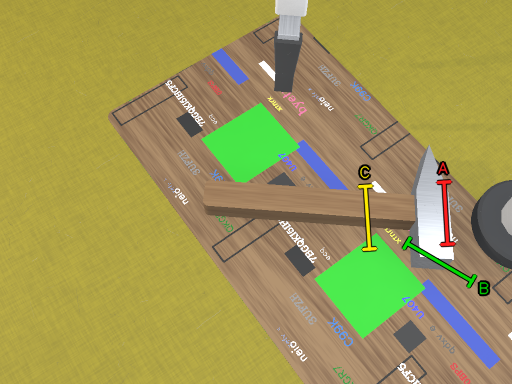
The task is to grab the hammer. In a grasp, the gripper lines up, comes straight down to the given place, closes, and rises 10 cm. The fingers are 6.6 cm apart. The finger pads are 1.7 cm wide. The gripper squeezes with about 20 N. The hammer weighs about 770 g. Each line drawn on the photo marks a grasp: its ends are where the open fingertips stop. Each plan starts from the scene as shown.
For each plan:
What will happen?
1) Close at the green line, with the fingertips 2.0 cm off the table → It slips out as the fingers close.
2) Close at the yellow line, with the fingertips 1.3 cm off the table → It swings in the fingers, since they grip too far from its center of mass.
